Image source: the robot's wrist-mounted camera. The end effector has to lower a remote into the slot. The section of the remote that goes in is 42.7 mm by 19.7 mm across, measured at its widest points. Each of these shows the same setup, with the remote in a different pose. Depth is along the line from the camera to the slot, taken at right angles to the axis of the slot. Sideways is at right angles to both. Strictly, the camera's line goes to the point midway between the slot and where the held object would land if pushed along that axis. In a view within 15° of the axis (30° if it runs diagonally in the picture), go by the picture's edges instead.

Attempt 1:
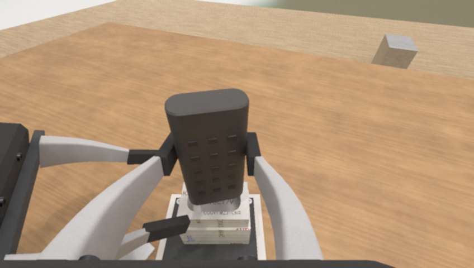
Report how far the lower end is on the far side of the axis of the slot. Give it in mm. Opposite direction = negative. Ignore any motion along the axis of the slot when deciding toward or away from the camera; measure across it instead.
0.5

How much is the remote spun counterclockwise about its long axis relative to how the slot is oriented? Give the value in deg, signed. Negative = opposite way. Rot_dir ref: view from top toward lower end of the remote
13

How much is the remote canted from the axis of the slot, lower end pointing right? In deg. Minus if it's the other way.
-1

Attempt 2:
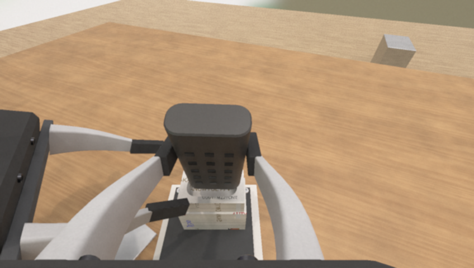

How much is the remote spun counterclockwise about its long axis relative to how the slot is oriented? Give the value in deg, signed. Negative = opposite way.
0

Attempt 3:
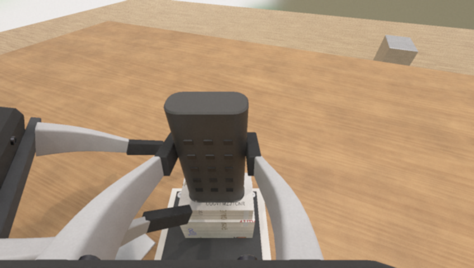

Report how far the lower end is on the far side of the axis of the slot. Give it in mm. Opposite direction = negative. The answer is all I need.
0.0

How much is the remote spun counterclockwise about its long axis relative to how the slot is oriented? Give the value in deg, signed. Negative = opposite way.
0

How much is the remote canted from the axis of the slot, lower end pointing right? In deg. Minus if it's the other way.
0

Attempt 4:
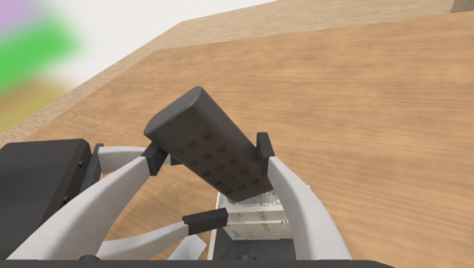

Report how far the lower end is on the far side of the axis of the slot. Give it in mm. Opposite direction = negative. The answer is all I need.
-1.0

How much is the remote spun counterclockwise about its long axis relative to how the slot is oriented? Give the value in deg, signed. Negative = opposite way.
5

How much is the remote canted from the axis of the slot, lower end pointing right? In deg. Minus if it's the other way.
18

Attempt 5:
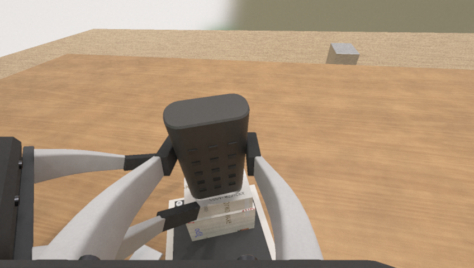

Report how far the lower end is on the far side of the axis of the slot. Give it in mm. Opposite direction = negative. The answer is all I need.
-5.4

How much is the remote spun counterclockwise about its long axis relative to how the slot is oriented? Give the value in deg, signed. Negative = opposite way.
2

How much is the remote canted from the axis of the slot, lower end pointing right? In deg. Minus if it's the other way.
0

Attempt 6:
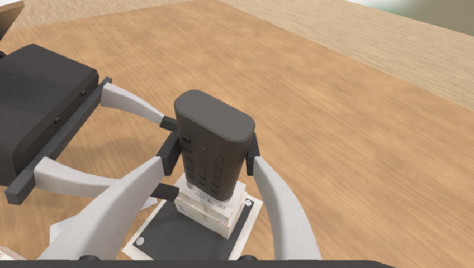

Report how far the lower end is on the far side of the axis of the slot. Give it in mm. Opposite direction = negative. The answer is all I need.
-3.5

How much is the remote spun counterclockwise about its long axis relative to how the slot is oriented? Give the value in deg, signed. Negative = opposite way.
-3

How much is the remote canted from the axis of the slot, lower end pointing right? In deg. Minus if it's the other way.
-3

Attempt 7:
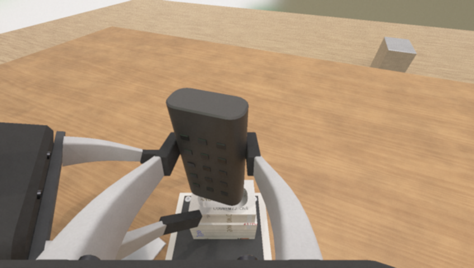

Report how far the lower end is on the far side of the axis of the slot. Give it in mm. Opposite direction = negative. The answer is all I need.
-5.2

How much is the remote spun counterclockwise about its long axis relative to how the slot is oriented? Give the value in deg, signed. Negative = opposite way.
-18

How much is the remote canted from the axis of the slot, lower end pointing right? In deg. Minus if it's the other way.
0

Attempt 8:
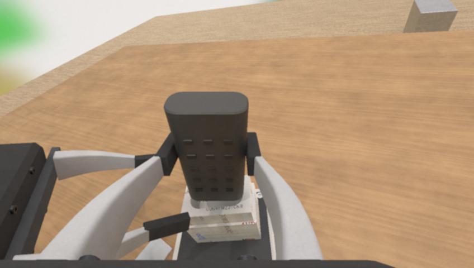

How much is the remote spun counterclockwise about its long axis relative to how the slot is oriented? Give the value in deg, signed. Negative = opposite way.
1

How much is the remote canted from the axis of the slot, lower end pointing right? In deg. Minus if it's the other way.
-10
